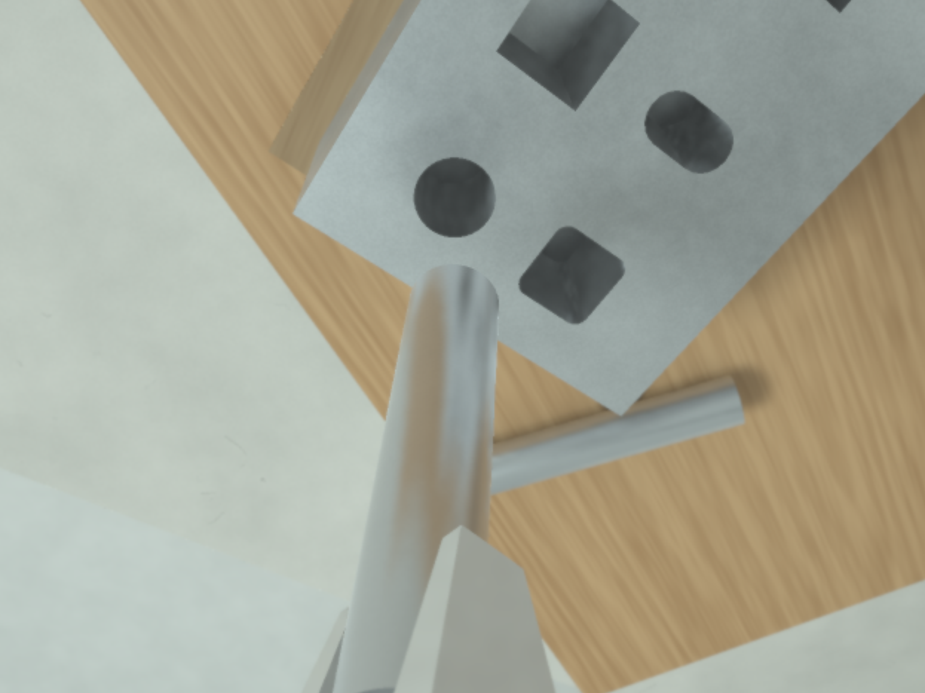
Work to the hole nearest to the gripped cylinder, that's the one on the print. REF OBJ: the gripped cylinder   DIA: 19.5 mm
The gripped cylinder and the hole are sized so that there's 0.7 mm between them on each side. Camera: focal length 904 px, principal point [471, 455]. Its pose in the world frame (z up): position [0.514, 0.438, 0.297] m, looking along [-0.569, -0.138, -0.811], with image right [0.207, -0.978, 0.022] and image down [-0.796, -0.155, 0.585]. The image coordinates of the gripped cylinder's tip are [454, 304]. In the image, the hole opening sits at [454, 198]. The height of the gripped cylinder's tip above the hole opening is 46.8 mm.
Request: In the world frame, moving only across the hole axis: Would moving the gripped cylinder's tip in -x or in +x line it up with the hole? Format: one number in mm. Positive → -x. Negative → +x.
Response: -6.5

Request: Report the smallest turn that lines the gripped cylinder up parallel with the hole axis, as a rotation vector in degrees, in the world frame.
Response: [3, 5, 0]

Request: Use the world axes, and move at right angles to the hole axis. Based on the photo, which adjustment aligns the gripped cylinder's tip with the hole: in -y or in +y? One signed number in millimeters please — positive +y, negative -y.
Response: 0.8

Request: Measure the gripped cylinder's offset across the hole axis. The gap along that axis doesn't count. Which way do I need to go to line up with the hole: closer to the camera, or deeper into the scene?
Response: Closer to the camera.

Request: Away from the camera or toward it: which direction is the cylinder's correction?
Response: Toward the camera.

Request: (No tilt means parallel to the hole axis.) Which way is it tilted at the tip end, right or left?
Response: right

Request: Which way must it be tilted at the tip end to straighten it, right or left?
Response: left

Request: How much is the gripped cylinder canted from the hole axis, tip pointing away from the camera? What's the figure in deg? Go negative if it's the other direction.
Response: -4

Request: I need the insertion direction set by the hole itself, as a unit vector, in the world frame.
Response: [0.00, 0.00, -1.00]

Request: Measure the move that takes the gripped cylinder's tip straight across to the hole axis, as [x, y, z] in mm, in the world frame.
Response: [6.5, 0.8, 0.0]
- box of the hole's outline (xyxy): [413, 157, 495, 237]
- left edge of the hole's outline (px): [413, 199]
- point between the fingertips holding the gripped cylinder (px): [429, 585]
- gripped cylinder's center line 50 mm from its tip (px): [436, 452]
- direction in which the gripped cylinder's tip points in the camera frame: [0.05, -0.64, 0.76]
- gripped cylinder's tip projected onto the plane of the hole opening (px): [452, 223]
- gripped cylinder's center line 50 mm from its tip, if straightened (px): [455, 435]
